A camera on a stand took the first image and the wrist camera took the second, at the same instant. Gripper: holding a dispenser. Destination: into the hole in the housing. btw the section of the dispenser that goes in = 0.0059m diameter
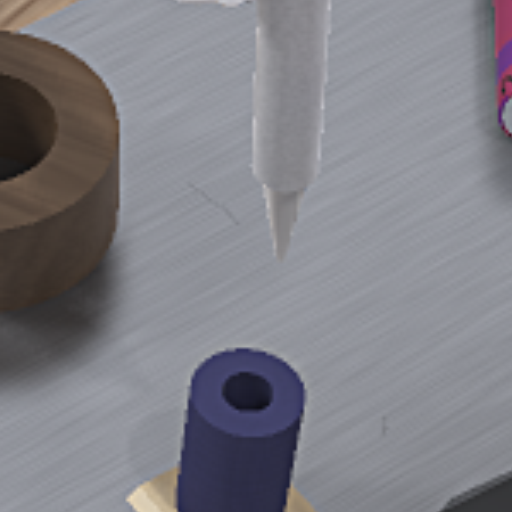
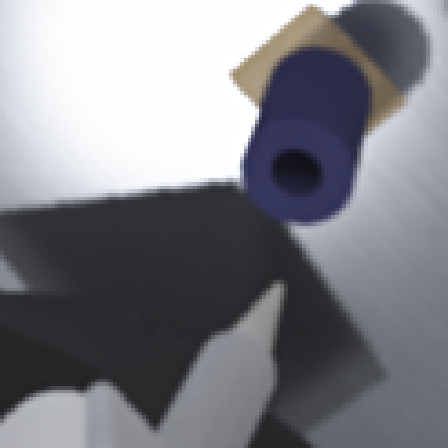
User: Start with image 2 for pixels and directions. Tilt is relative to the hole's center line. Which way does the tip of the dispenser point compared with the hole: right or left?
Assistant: Right
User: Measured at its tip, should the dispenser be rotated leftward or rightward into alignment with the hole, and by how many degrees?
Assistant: Leftward, 6.1°
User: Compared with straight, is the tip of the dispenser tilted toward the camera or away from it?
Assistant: The tip is tilted 2.4° away from the camera.
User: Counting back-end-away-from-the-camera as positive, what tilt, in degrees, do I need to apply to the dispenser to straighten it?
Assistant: 2.4 degrees
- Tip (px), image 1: [280, 258]
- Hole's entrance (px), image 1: [247, 392]
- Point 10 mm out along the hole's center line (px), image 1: [255, 342]
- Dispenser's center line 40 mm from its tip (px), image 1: [292, 40]
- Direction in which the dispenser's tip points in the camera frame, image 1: [0.00, 0.60, 0.80]
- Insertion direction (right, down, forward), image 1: [-0.08, 0.66, 0.74]
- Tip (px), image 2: [278, 287]
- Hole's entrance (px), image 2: [296, 172]
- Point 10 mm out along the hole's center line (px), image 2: [285, 211]
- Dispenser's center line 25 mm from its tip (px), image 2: [219, 404]
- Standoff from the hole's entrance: 25.0 mm
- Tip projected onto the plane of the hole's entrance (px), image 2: [306, 183]
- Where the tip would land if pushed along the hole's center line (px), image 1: [259, 386]
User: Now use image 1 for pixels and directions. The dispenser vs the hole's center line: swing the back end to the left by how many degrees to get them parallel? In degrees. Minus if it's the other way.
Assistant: -3.9
